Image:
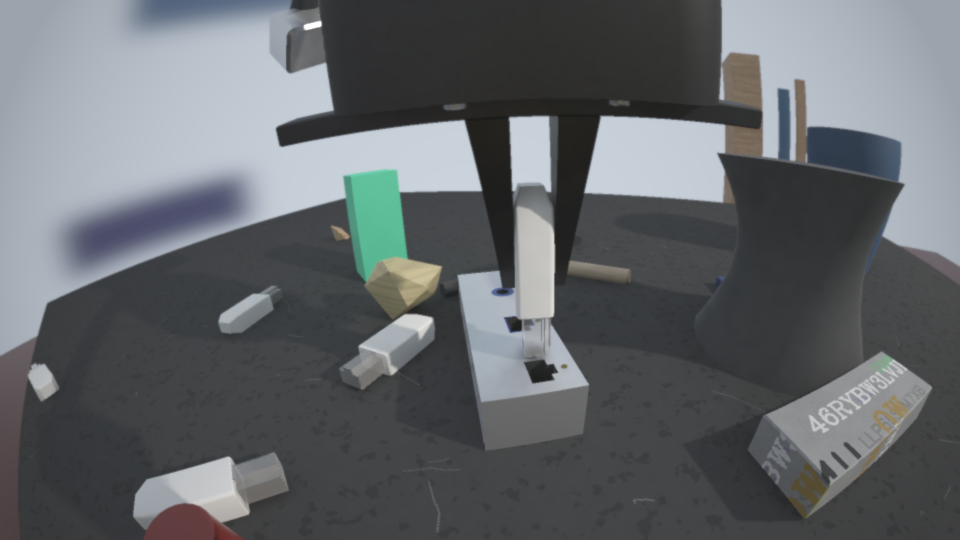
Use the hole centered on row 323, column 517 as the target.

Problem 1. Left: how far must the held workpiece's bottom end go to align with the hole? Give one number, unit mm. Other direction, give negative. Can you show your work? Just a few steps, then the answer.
Lower end at [533, 347], hole at [517, 323]
Gap along the axis ≈ 1.4 mm
Pushed straight in, it lands at [533, 351]
Its miss has a component of 15.5 px right
Scale that way ≈ 2.74 px/mm
Offset = 15.5 / 2.74 = 5.7 mm
Answer: 5.7
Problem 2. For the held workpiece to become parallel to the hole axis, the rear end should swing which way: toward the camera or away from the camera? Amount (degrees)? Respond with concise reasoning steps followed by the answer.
Lower end at [533, 347]
50 mm back along its center line: [530, 198]
If it were straight, that would be at [530, 198]
The difference has a component of 0.4 px away from the camera
At about 0.52 px/mm, that's 0.4 / 0.52 = 0.8 mm
Its rear end leans asin(0.8 / 50) = 1° that way, so its lower end points toward the camera
Answer: toward, 1°
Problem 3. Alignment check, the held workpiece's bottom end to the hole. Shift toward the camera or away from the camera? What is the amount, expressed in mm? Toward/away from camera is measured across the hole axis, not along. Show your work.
Lower end at [533, 347], hole at [517, 323]
Gap along the axis ≈ 1.4 mm
Pushed straight in, it lands at [533, 351]
Its miss has a component of 28.0 px toward the camera
Scale that way ≈ 1.36 px/mm
Offset = 28.0 / 1.36 = 20.6 mm
Answer: away, 20.6 mm
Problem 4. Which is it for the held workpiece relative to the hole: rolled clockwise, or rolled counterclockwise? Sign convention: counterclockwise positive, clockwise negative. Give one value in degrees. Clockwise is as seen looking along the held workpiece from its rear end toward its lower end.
-9
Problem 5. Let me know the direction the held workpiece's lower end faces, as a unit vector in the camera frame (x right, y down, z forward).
[0.06, 0.95, 0.32]
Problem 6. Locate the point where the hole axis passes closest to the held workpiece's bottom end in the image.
[517, 320]
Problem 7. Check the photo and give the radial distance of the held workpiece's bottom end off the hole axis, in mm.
21.3 mm
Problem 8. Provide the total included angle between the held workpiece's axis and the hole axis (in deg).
1°
